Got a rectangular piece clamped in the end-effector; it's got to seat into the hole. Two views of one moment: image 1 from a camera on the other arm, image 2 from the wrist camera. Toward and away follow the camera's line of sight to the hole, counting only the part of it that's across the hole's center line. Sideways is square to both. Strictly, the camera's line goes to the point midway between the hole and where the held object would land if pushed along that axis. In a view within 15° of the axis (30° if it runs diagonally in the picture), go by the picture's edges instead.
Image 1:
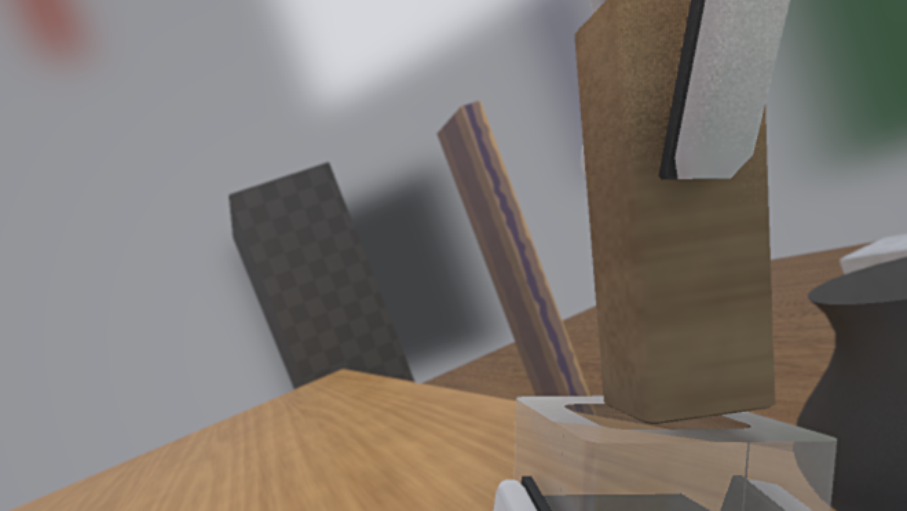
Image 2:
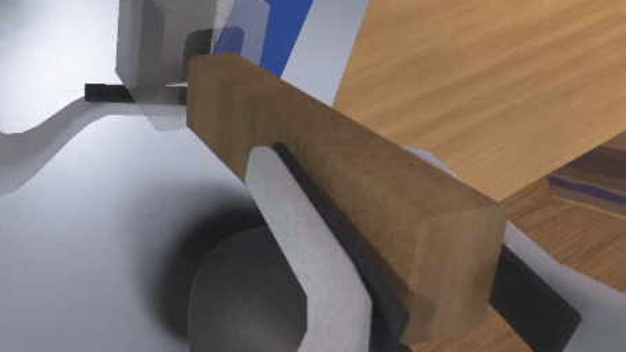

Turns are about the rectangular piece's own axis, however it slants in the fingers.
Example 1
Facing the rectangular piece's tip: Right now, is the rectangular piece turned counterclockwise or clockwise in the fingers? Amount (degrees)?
2 degrees clockwise
